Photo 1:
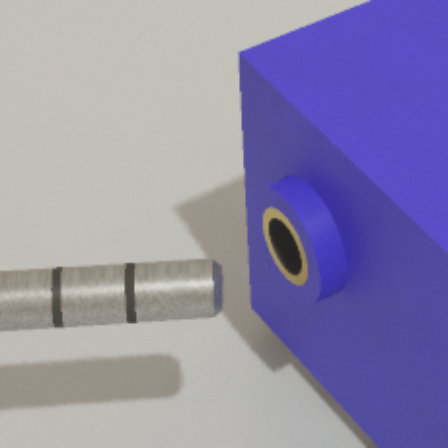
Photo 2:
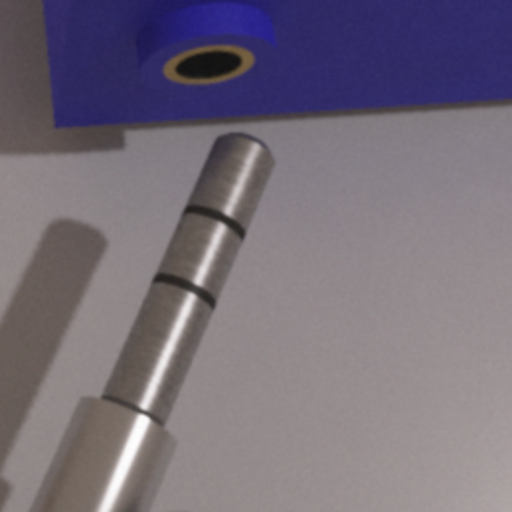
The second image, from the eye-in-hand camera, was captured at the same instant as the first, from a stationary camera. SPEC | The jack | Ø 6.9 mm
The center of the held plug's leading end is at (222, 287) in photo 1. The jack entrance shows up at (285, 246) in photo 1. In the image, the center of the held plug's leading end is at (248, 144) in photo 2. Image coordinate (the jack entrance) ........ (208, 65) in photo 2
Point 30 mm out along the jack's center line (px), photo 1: (34, 361)
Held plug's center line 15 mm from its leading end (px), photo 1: (78, 296)
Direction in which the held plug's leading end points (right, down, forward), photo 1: [0.98, -0.04, 0.18]
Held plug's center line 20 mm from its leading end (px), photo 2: (170, 323)
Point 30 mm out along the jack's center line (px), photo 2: (252, 355)
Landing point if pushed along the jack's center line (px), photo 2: (234, 59)
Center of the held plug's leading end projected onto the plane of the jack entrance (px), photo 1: (297, 252)
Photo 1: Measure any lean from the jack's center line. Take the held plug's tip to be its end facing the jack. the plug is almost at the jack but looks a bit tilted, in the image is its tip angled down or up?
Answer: its tip is angled down.
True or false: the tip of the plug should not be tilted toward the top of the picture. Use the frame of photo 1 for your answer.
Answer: False
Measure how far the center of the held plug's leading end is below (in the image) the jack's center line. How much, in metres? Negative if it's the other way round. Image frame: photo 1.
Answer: 0.0012
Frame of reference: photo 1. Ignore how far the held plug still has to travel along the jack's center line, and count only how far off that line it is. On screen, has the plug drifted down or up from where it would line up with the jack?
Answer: Down
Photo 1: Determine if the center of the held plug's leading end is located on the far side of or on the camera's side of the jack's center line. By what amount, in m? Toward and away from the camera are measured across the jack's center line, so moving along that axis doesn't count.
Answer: Camera's side, 0.0025 m
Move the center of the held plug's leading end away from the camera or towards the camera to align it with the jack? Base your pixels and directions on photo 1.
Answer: Away
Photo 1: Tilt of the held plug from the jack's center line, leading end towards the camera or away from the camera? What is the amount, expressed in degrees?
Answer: Towards, 21°
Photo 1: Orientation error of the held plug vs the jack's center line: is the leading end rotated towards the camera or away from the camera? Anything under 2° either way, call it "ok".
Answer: Towards
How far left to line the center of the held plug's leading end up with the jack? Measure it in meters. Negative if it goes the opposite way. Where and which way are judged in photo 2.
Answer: 0.0027
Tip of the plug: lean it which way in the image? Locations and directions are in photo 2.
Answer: Left
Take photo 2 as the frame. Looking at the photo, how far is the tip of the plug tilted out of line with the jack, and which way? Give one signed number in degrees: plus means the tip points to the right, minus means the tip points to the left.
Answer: 29°
